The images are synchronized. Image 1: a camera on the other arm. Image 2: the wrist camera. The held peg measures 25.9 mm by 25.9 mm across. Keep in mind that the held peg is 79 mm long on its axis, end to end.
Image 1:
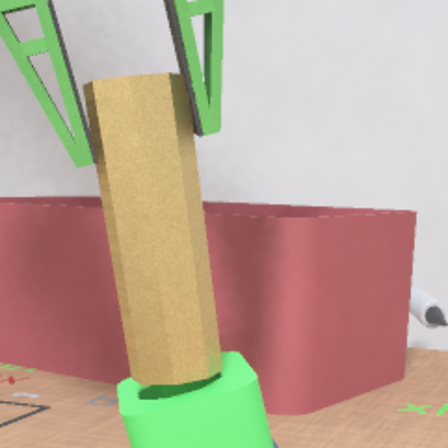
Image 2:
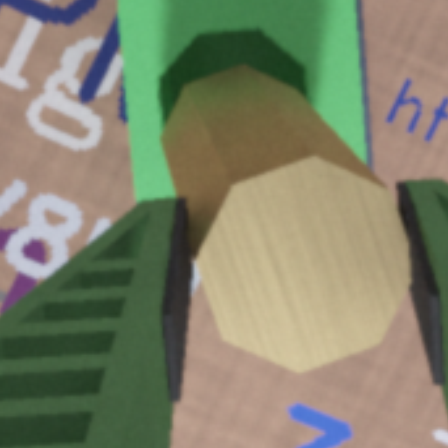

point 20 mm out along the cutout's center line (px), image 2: (231, 125)
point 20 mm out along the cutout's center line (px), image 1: (161, 320)
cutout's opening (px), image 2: (234, 103)
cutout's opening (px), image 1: (178, 384)

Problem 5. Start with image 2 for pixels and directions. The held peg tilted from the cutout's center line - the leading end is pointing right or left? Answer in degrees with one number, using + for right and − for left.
-7

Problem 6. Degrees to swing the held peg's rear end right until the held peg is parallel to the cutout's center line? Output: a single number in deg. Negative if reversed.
-7
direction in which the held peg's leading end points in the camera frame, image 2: [-0.09, -0.12, 0.99]
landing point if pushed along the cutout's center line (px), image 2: (238, 136)
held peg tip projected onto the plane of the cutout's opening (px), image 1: (181, 388)
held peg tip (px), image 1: (177, 374)
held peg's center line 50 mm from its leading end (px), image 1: (151, 197)

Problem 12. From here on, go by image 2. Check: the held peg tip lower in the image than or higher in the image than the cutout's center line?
lower

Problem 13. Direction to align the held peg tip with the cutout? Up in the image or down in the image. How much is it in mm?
up, 6.1 mm
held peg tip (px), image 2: (237, 141)
